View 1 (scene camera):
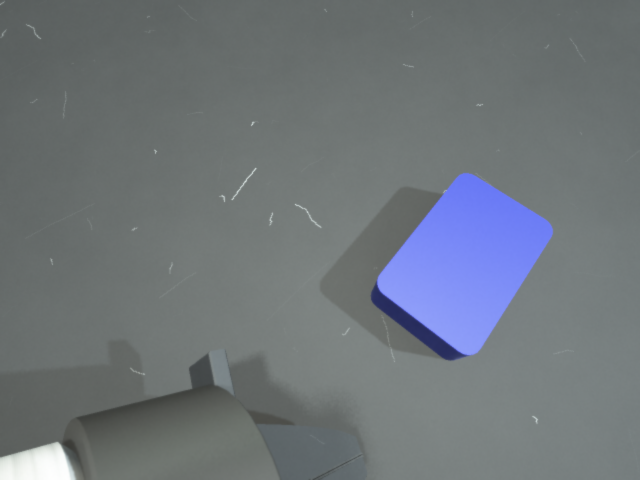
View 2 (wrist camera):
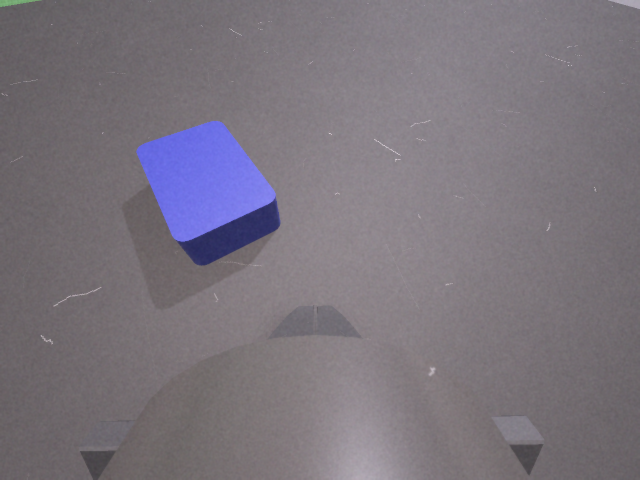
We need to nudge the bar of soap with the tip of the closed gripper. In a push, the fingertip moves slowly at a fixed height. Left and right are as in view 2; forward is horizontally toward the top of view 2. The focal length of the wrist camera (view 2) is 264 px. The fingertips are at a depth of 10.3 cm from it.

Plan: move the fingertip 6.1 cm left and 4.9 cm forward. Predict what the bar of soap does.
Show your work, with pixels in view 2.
The push goes from (315, 324) to (190, 222).
In view 2, it goes mostly left.
The center of mass is at (209, 186). Projected to the push's height, it's at (207, 181).
The push's line passes below the center of mass.
Pushing left, below the center of mass, turns it clockwise.
Answer: It slides, and turns clockwise by about 20° (seen from above).

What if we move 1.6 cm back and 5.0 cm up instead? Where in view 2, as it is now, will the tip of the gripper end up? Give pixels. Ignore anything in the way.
(314, 336)

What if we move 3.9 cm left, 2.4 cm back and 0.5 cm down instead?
(203, 396)
